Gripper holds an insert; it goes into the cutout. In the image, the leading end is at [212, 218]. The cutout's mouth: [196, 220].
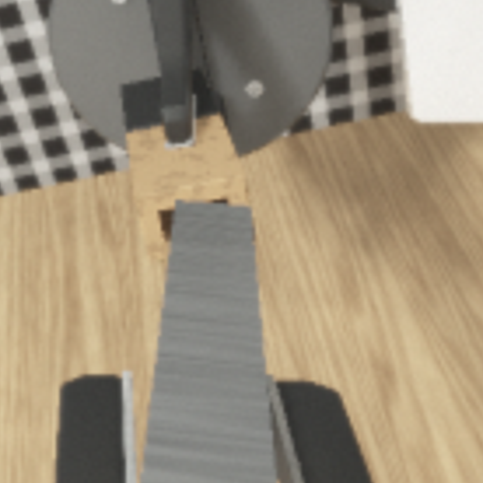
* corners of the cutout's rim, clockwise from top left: [157, 210], [228, 196], [235, 229], [164, 243]
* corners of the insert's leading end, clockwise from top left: [179, 201], [246, 207], [245, 234], [178, 228]
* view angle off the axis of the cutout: 31°
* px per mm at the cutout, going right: 5.9
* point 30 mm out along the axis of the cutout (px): [225, 333]
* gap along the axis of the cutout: 9.4 mm
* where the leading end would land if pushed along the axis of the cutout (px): [203, 189]

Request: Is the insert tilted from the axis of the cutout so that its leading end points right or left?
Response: right

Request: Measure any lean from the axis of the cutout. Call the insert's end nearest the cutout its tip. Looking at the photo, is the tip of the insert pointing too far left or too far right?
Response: It's pointing too far right.

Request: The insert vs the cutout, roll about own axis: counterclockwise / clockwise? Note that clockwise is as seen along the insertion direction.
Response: clockwise

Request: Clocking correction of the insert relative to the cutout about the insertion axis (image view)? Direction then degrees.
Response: CCW 13 deg

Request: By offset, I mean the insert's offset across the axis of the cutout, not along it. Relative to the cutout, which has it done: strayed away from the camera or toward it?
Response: toward

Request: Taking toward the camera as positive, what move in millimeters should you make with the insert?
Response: -5.2 mm

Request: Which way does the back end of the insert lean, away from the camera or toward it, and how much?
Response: Toward the camera, 8 degrees.

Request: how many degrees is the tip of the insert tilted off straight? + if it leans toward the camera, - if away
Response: -8°
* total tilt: 11°
